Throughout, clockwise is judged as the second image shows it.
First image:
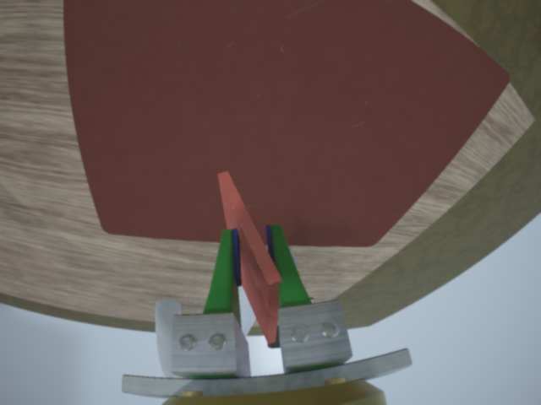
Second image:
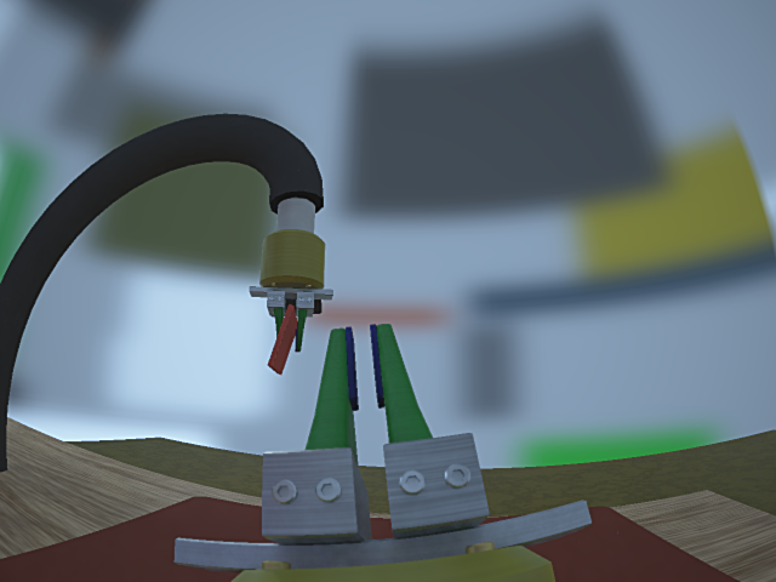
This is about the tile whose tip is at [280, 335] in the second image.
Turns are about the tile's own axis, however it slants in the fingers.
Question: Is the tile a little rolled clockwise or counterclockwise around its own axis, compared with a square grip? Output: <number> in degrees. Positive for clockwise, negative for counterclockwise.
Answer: +18
